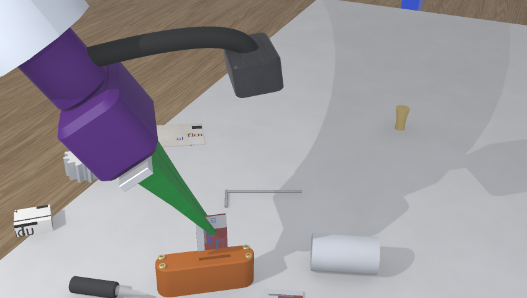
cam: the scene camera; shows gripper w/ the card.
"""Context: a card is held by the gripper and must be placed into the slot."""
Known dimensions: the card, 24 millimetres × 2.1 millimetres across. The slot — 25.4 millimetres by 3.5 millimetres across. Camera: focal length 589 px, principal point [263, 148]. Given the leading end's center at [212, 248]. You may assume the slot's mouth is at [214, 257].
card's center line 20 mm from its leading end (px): [211, 228]
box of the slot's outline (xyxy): [198, 254, 230, 260]
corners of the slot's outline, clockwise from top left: [198, 257], [230, 254], [230, 256], [199, 260]
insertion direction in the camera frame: [-0.02, 0.86, 0.50]
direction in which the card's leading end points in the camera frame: [0.01, 0.88, 0.48]
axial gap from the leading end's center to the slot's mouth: 8 mm
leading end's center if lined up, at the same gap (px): [214, 249]
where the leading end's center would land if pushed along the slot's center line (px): [212, 256]
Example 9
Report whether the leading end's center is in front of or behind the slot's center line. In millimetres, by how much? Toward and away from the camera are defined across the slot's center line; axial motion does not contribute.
2 mm behind
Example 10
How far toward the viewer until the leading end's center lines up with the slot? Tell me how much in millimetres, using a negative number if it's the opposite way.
+2
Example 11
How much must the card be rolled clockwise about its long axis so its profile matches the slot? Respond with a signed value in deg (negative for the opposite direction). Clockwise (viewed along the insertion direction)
0
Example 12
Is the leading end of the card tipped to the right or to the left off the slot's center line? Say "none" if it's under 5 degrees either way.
none
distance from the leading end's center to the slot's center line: 2 mm
